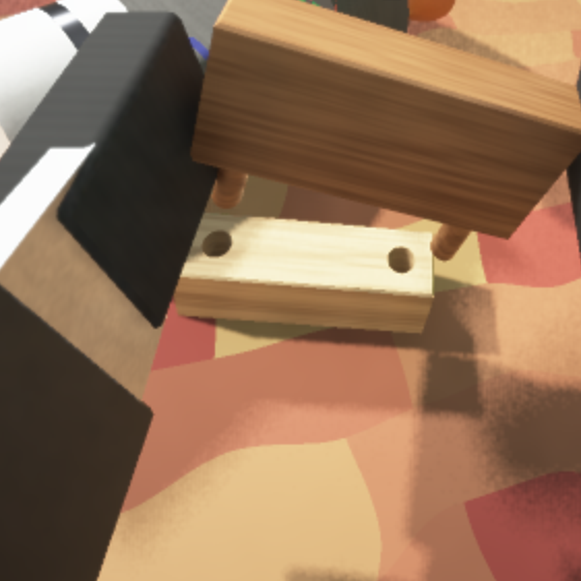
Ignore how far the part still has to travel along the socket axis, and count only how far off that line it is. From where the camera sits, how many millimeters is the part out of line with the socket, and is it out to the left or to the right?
3.9 mm, to the right
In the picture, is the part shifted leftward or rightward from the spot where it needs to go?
It's shifted rightward.
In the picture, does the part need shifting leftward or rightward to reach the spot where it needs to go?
It needs shifting leftward.
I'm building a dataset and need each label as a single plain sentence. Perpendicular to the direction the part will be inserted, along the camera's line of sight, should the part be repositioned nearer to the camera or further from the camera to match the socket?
It should be repositioned further from the camera.
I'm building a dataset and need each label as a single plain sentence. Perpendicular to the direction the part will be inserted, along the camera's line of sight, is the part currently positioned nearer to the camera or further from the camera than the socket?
It is positioned nearer to the camera.
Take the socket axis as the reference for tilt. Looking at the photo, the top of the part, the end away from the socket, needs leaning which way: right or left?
left
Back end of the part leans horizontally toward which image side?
Right
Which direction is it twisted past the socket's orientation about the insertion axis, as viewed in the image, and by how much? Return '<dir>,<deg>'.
clockwise,2
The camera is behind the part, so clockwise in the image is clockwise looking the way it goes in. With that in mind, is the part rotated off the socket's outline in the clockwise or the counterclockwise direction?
It's rotated off in the clockwise direction.
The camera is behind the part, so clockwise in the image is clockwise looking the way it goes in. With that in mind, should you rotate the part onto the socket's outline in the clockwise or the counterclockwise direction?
Rotate it in the counterclockwise direction.
